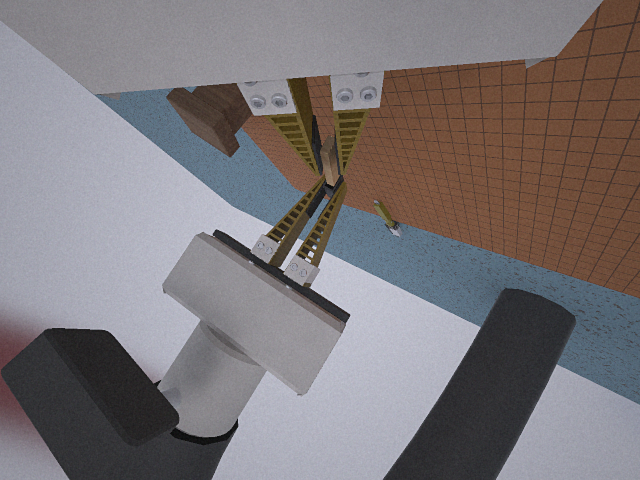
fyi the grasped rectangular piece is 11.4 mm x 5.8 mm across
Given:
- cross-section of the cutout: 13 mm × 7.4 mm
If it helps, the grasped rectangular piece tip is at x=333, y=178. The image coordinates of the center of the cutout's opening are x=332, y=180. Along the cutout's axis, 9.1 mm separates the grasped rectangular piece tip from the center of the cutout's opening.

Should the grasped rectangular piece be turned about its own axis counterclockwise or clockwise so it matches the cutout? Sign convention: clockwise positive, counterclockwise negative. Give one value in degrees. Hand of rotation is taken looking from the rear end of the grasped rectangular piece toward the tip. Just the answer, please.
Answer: 5
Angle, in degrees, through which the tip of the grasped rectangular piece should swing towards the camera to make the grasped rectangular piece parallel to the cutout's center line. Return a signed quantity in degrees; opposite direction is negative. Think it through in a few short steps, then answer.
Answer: Tip at x=333, y=178
30 mm back along its center line: x=330, y=158
If it were straight, that would be at x=327, y=161
The difference has a component of 2.4 px farther from the camera
At about 1.46 px/mm, that's 2.4 / 1.46 = 1.6 mm
Its rear end leans asin(1.6 / 30) = 3° that way, so its tip points closer to the camera
Answer: -3
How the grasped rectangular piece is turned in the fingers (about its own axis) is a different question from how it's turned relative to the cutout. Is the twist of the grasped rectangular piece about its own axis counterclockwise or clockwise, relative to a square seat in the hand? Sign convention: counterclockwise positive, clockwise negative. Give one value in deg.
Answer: -26
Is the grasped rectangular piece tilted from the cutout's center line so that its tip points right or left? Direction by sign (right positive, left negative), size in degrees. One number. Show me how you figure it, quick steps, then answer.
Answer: Tip at x=333, y=178
30 mm back along its center line: x=330, y=158
If it were straight, that would be at x=327, y=161
The difference has a component of 3.7 px right
At about 1.59 px/mm, that's 3.7 / 1.59 = 2.3 mm
Its rear end leans asin(2.3 / 30) = 4° that way, so its tip points left
Answer: -4
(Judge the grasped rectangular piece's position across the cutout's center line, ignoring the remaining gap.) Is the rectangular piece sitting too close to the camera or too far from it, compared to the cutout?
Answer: Too close
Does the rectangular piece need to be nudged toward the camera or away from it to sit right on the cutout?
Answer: Away from it
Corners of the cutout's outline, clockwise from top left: x=333, y=171, x=341, y=175, x=332, y=190, x=324, y=185
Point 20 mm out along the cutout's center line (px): x=329, y=170
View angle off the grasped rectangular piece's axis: 25°
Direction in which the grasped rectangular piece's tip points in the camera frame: [0.12, 0.21, 0.97]
